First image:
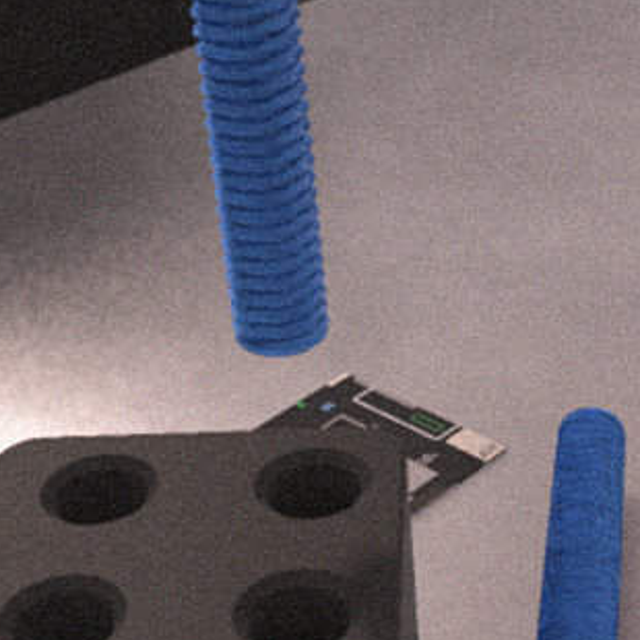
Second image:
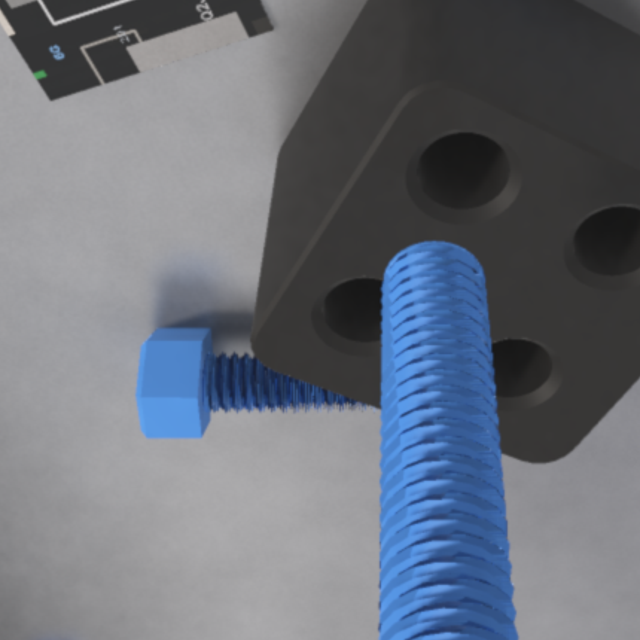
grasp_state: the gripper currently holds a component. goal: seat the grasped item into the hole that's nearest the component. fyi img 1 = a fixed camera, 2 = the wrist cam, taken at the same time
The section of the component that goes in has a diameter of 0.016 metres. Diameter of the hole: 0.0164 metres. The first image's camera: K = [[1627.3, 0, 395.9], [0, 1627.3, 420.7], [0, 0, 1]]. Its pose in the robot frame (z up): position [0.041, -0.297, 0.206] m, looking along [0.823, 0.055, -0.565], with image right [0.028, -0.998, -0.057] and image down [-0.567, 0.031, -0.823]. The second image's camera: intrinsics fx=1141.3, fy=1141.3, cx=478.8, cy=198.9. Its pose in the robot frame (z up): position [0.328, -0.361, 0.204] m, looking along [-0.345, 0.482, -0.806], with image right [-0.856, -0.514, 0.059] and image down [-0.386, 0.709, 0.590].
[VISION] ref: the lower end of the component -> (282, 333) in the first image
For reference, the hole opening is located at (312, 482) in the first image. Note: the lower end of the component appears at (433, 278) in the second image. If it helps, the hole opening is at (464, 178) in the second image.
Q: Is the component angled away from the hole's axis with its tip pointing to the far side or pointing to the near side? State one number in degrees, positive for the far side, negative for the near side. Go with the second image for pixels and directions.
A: 0
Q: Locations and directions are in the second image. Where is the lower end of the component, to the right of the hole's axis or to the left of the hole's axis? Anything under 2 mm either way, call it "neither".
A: left
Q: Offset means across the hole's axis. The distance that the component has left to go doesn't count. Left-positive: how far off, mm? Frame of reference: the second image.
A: 6.0 mm
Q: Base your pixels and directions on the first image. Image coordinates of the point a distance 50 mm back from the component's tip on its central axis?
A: (249, 42)
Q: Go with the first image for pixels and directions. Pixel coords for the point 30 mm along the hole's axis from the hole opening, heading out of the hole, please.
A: (296, 332)
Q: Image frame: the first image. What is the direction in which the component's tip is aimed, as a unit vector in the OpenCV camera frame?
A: [0.06, 0.82, 0.57]
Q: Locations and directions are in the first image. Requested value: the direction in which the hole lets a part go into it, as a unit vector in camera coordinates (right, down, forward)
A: [0.06, 0.82, 0.57]
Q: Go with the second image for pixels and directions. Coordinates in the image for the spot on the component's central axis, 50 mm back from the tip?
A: (444, 548)
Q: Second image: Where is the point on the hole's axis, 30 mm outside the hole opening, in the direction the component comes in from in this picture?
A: (473, 291)
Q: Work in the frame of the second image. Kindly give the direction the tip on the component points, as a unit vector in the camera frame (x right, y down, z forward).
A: [-0.06, -0.59, 0.81]
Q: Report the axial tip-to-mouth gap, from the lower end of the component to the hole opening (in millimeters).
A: 26.6 mm
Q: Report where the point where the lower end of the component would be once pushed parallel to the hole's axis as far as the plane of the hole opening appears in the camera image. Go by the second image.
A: (429, 179)
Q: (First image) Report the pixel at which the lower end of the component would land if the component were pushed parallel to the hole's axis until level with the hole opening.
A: (296, 465)
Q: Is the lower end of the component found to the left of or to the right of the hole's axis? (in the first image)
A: left
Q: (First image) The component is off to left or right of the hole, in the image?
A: Left
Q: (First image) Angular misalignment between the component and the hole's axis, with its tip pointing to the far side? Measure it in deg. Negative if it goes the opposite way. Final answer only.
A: 0
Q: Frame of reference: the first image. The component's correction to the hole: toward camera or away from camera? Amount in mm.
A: Toward camera, 5.5 mm.
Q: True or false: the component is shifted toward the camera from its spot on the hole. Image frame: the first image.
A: False
